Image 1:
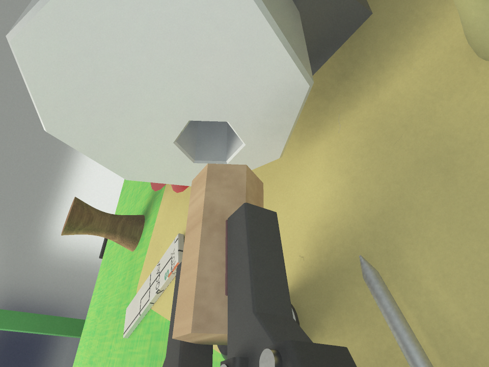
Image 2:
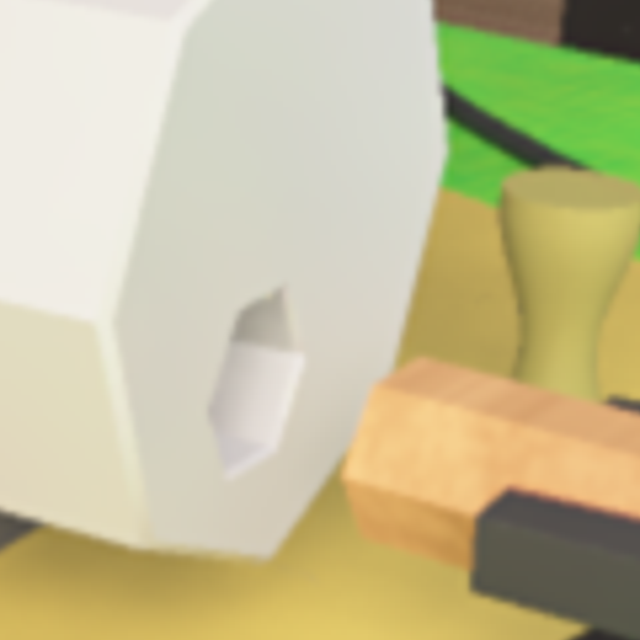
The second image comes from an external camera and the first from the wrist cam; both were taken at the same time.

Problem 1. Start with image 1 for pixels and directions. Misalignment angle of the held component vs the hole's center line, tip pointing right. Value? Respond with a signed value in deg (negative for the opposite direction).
2

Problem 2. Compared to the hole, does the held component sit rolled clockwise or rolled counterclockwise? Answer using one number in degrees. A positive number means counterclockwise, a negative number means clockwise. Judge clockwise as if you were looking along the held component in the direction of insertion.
2

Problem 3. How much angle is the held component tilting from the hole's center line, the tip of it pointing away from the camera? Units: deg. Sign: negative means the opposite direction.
-4

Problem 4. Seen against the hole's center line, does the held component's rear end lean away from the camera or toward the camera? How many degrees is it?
4° away
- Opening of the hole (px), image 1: x=209, y=143
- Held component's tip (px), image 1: x=227, y=181
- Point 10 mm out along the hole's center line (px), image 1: x=208, y=164
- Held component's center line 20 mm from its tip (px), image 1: x=224, y=236
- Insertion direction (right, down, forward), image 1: [-0.01, -0.81, 0.59]
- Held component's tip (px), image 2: x=391, y=447
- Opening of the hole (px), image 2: x=257, y=382
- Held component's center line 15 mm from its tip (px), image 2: x=497, y=477
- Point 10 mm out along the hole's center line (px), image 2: x=327, y=399
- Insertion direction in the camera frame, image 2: [-0.80, -0.21, 0.56]
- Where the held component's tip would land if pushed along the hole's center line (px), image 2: x=268, y=416
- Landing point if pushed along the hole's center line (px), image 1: x=228, y=143

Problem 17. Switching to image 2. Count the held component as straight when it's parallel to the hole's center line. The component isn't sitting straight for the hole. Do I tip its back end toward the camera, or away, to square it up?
Away

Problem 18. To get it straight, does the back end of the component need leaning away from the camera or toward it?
Away from the camera
